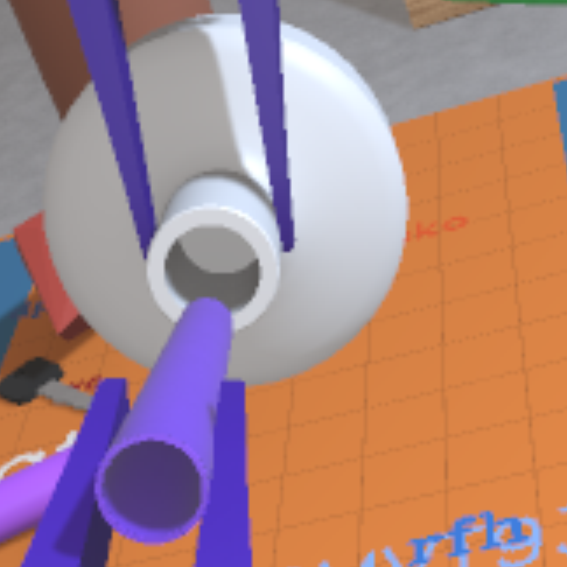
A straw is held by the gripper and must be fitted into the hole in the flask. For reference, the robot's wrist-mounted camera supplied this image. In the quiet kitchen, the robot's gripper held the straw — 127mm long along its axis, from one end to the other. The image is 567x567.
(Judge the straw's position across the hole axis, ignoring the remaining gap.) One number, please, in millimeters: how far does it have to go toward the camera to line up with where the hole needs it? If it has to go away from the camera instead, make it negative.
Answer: +2.7 mm
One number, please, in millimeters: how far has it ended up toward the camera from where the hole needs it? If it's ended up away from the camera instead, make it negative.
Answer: -2.7 mm
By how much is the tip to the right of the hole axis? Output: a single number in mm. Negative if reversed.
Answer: 0.9
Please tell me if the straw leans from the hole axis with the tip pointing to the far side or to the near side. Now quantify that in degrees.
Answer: 11 degrees to the far side
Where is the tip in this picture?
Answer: (206, 325)
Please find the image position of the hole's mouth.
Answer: (212, 272)
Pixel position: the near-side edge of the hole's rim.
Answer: (222, 226)
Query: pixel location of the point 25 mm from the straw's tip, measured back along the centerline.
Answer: (200, 342)
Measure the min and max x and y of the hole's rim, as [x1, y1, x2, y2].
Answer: [164, 224, 260, 318]
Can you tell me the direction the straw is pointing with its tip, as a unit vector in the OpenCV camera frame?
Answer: [-0.05, -0.19, 0.98]
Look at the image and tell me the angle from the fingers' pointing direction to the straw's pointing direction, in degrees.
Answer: 28
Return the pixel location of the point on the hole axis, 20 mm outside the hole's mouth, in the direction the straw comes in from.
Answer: (204, 305)
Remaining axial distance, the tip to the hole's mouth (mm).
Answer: Can't tell exactly from nearly end-on: roughly 18 to 45 mm. A look from the side would settle it.
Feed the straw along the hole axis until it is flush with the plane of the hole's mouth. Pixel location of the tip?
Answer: (214, 289)
